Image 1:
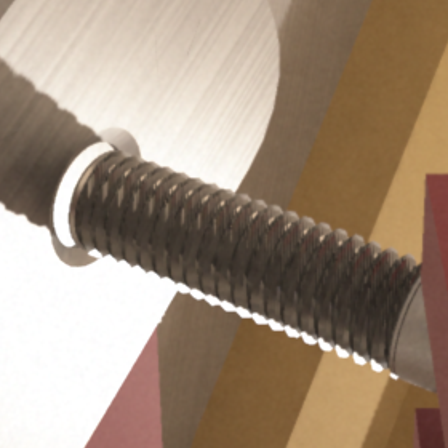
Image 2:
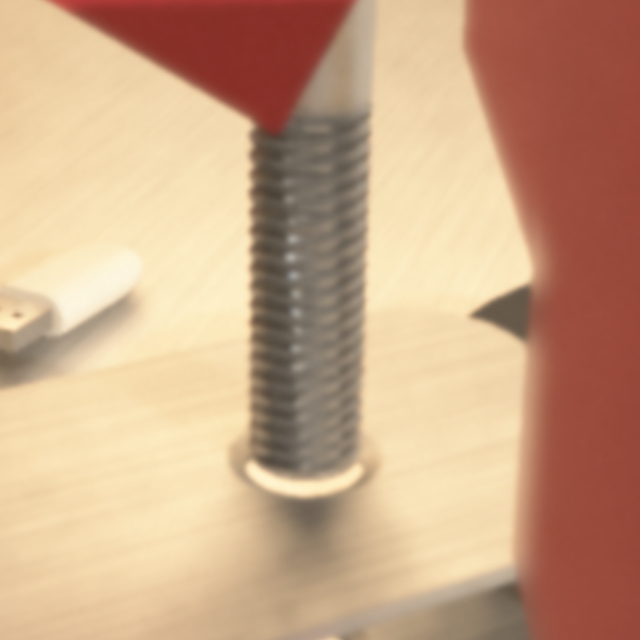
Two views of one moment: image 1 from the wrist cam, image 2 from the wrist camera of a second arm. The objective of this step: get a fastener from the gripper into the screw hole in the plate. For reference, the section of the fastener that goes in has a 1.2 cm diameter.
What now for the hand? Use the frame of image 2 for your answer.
It's lined up and straight, so push it straight in.
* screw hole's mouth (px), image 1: (98, 198)
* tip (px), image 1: (99, 199)
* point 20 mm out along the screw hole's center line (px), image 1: (253, 257)
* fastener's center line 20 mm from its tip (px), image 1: (254, 258)
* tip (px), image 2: (304, 455)
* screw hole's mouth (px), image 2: (304, 455)
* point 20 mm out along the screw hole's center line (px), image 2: (307, 279)
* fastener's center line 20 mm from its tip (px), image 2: (307, 278)
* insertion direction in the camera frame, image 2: [-0.02, 0.89, 0.46]
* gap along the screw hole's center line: 0.2 mm
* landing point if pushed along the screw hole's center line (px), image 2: (304, 456)
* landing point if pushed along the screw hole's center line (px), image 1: (98, 199)
